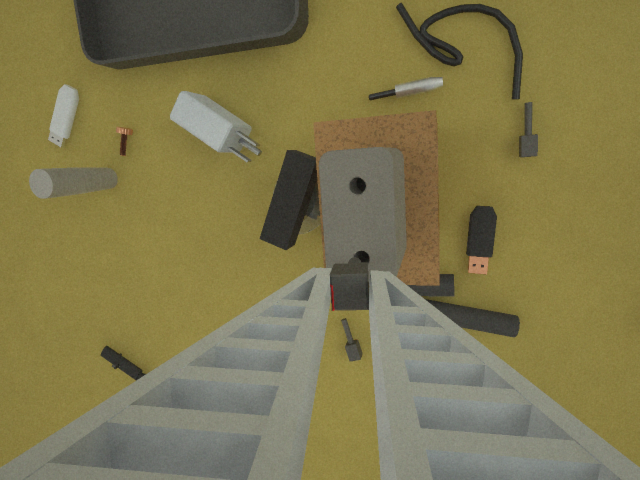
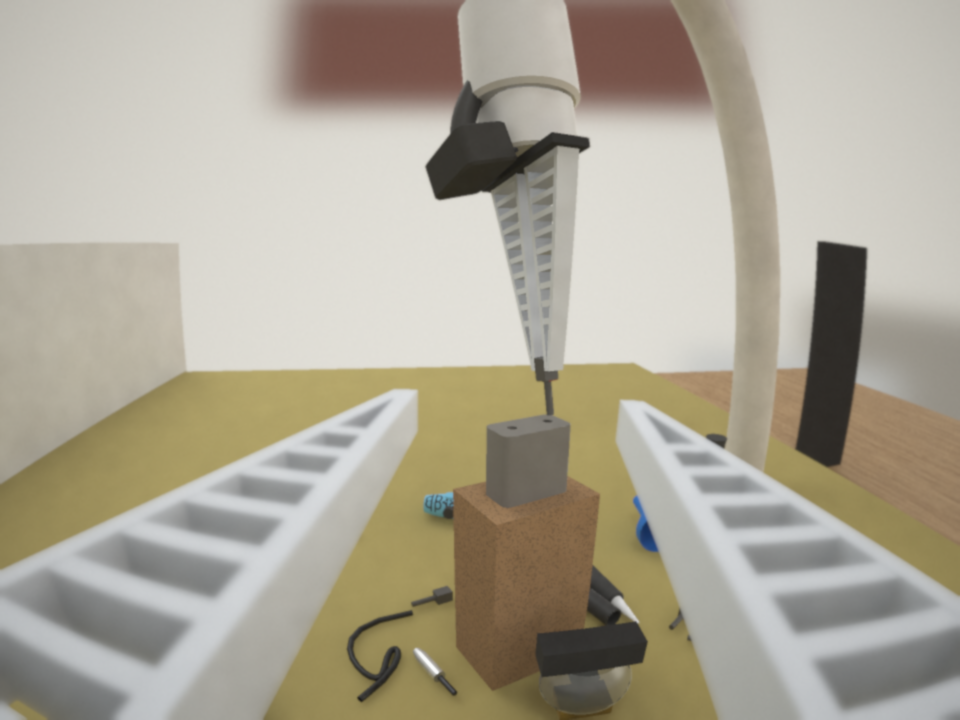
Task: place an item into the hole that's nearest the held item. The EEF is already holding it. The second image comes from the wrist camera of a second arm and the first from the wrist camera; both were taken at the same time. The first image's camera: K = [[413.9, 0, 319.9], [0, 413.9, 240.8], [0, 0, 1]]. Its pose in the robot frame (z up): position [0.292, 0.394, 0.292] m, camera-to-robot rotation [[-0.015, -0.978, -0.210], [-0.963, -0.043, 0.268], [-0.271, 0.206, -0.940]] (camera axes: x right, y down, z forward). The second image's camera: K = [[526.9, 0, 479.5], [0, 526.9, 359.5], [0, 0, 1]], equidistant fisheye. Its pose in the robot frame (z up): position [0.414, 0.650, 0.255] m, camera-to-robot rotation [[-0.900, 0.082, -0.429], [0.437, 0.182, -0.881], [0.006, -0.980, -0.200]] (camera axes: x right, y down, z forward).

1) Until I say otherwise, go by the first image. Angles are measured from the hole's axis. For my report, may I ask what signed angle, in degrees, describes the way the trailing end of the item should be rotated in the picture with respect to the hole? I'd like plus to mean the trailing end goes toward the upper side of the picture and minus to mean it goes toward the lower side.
-3°

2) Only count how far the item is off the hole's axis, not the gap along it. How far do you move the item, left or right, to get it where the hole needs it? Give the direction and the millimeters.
1 mm right

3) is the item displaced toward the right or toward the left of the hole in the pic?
toward the left

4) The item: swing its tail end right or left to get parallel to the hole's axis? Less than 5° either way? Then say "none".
left

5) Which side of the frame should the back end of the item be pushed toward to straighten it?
Left

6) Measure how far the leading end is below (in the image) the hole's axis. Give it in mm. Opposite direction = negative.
+1

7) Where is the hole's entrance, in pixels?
(361, 258)

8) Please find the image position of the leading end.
(354, 263)

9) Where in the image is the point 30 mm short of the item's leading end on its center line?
(349, 290)

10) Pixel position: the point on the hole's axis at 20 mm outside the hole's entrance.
(348, 276)

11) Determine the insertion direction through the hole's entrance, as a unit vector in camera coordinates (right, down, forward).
[0.27, -0.21, 0.94]

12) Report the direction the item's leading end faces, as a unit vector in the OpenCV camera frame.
[0.12, -0.16, 0.98]

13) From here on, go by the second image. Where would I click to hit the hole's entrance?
(547, 420)

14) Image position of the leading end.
(550, 414)

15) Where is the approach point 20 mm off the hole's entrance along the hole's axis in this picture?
(549, 386)

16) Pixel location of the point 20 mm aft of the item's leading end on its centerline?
(547, 379)

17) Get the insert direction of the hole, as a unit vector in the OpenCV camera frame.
[-0.01, 0.98, 0.20]

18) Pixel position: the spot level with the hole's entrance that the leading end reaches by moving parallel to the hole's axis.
(550, 421)

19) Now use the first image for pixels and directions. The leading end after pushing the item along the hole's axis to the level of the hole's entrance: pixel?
(357, 260)

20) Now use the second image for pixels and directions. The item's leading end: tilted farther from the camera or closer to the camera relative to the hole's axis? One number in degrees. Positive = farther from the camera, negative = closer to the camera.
-6

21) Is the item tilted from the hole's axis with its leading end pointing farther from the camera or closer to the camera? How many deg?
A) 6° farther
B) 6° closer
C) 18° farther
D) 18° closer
B

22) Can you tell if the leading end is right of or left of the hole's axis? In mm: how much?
right, 1 mm
